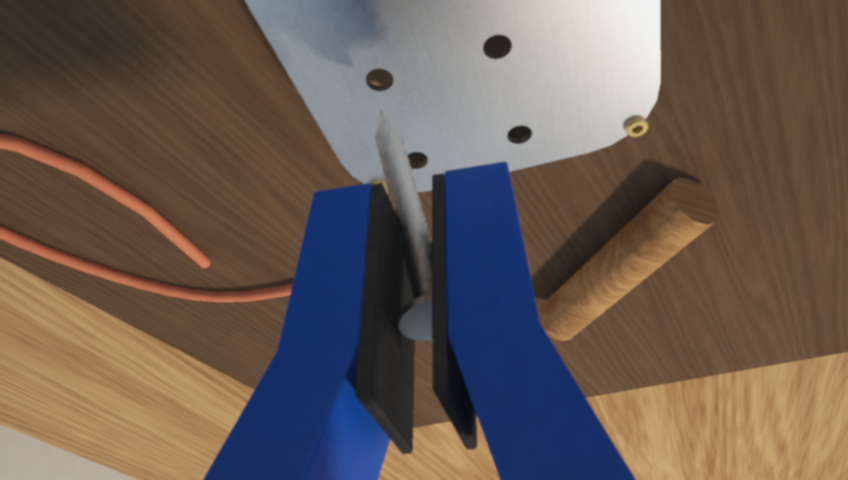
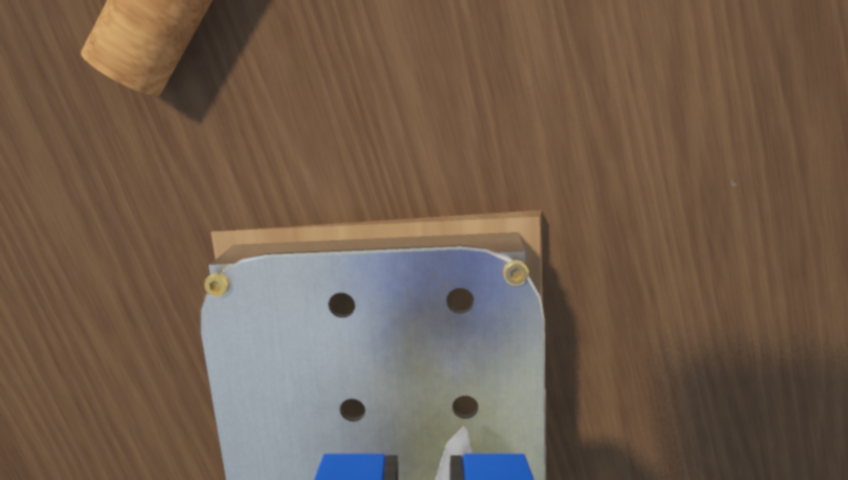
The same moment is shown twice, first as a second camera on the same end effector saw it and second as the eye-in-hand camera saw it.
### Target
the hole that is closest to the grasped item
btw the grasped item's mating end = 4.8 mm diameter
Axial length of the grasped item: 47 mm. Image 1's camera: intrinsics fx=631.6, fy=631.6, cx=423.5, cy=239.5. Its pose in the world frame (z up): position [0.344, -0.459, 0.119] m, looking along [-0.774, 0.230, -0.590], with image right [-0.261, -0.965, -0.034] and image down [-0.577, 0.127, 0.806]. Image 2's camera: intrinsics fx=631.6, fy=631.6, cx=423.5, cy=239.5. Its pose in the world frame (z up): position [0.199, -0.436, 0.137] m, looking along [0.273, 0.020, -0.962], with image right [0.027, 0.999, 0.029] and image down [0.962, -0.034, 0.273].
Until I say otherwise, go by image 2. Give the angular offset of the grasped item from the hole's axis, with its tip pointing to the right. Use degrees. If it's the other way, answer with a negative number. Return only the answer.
+10
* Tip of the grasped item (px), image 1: (381, 111)
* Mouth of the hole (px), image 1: (379, 80)
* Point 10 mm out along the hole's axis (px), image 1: (379, 114)
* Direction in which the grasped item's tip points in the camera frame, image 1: [-0.20, -0.75, 0.63]
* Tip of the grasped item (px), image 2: (464, 427)
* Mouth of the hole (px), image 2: (465, 407)
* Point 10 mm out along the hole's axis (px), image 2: (465, 434)
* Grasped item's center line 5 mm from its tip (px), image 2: (460, 442)
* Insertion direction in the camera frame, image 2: [0.05, -0.28, 0.96]
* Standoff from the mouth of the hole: 8.6 mm
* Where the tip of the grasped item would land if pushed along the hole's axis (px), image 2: (464, 404)
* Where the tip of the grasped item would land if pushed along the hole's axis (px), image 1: (381, 82)
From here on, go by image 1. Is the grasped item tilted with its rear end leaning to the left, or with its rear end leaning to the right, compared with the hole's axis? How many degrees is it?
Right, 9°
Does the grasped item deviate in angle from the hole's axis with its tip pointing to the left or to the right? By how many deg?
Left, 9°
